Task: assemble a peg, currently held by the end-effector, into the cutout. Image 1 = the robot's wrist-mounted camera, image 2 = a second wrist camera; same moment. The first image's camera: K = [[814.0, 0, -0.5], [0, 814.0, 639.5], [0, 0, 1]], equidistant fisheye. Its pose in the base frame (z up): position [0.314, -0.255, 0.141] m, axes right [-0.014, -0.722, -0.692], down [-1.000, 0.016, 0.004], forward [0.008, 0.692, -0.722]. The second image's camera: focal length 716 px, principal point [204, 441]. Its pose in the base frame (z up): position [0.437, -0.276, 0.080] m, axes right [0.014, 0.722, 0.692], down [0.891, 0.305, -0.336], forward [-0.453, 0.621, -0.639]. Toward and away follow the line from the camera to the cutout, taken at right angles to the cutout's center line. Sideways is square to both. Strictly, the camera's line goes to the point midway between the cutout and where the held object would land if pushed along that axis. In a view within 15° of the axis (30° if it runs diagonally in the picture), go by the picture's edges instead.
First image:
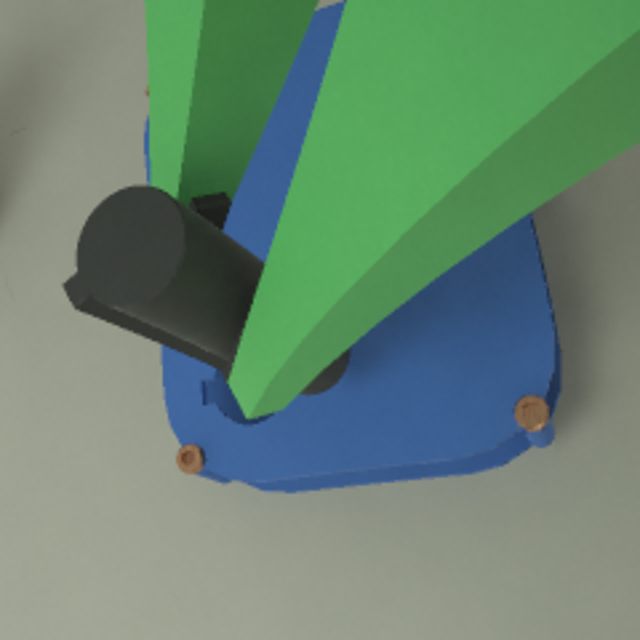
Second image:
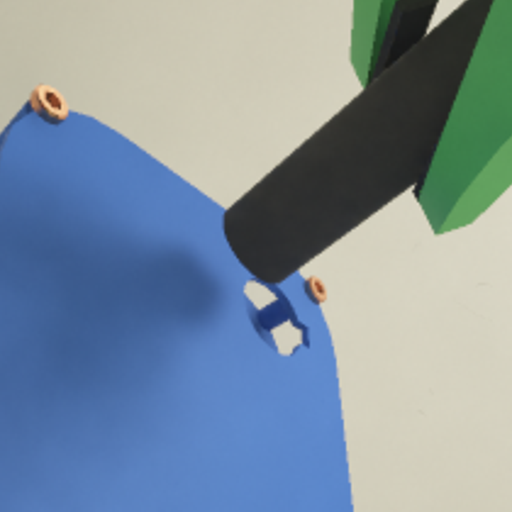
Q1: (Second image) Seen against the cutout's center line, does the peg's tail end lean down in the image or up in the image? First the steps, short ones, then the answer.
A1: Tip at [254, 246]
30 mm back along its center line: [418, 114]
If it were straight, that would be at [424, 128]
The difference has a component of 15.4 px up in the image
At about 7.88 px/mm, that's 15.4 / 7.88 = 2.0 mm
Its tail end leans asin(2.0 / 30) = 4° that way, so its tip points down in the image
Final answer: Up
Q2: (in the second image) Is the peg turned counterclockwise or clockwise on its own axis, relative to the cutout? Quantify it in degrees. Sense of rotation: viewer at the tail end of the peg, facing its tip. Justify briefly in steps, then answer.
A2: Across its tip, its midline runs from [238, 209] to [270, 284]
Matched to the cutout, that would run from [250, 215] to [258, 279]
So it's rolled about 23° counterclockwise
Final answer: 23° counterclockwise
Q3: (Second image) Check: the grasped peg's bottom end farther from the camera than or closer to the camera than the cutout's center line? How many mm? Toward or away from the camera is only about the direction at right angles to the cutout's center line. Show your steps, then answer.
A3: The second image: tip at [254, 246], cutout at [273, 315]
The first image: tip at [309, 352], cutout at [250, 382]
Let g be the gap along the axis, d the offset away from the second image's camera, and s the offset downward in the second image
s ≈ -11.4 mm
In the second image it looks 2.7 mm out along the axis: 0.86 g + 0.5 d + 0.03 s = 2.7
In the first image it looks -9.1 mm across the axis (down is positive): 0.99 d - 0.11 s = -9.1
Solving: g = 9.6 mm, d = -10.5 mm
Final answer: 10.5 mm closer
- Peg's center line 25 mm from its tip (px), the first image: [241, 309]
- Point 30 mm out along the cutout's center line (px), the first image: [157, 332]
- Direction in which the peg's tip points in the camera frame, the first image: [0.67, -0.07, 0.74]
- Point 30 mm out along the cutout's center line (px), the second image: [423, 226]
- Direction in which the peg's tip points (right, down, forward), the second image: [-0.67, 0.40, 0.62]
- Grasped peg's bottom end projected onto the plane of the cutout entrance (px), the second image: [211, 275]
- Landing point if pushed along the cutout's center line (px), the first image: [330, 369]
